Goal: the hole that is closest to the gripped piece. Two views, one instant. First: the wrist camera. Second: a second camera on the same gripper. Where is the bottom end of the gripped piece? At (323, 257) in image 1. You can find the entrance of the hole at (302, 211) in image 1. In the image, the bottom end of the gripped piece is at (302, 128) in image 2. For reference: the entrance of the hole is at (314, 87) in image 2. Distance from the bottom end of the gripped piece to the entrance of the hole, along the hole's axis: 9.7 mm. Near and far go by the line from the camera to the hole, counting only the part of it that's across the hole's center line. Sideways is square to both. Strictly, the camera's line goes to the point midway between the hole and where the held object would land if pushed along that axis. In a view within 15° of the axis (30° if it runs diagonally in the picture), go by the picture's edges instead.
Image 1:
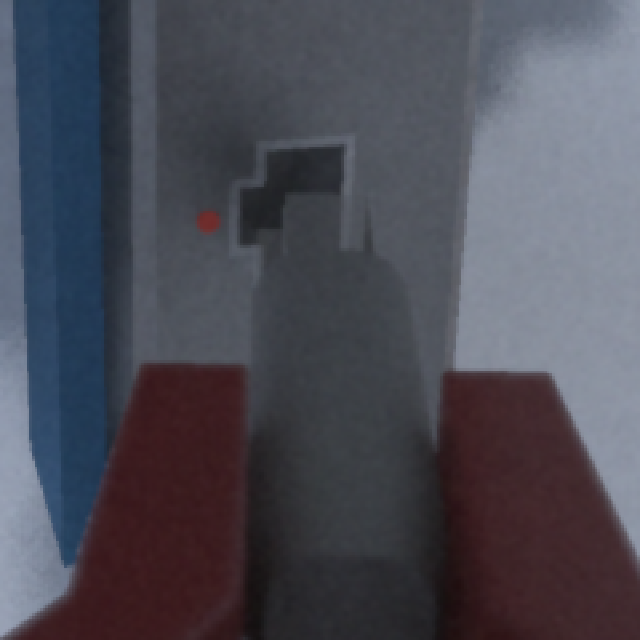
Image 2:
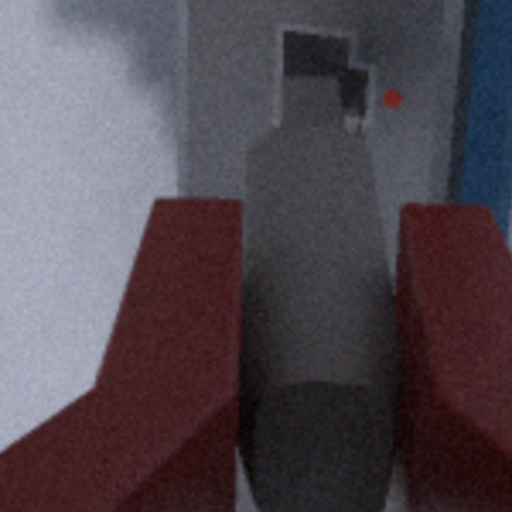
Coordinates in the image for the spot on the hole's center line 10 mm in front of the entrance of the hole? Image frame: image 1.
(338, 259)

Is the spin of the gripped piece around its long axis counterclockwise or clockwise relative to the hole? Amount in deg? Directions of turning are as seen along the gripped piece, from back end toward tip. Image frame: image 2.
0°

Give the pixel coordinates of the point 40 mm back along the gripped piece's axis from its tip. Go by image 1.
(340, 539)

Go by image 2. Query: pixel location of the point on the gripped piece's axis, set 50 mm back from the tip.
(322, 453)

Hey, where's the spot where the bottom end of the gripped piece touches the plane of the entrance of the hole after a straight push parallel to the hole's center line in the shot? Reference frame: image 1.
(289, 210)

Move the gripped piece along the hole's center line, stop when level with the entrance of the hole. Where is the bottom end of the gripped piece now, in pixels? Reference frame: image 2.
(325, 90)

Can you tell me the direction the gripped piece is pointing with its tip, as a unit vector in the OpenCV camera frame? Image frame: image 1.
[0.03, -0.41, 0.91]

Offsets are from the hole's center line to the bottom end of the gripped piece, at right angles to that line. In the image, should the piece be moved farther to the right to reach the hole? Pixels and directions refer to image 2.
No

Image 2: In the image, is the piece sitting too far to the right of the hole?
Yes

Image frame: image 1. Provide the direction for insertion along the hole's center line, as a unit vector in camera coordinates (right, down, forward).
[-0.25, -0.40, 0.88]

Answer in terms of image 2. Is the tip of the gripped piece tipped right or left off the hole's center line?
Left

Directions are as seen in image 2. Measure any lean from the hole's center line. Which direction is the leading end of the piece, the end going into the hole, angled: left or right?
left

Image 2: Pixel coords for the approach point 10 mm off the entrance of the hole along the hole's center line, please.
(290, 126)
